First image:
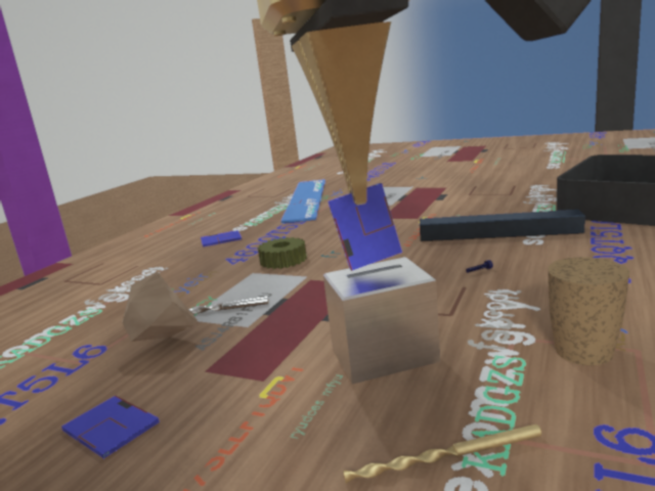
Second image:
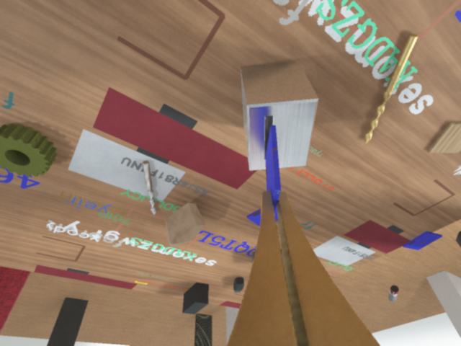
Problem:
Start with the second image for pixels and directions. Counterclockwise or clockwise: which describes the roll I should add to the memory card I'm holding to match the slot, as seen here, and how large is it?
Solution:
Counterclockwise, 4.0°.
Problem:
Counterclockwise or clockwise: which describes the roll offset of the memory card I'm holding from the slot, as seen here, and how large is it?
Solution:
Clockwise, 4.0°.
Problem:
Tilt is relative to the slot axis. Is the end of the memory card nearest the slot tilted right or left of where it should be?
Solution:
right
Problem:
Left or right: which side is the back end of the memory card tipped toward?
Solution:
Left
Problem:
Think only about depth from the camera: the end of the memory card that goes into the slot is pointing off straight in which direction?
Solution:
Toward the camera
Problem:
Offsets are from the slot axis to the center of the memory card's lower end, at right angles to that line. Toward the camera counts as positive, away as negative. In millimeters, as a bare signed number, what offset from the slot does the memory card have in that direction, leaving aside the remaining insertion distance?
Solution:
1.0
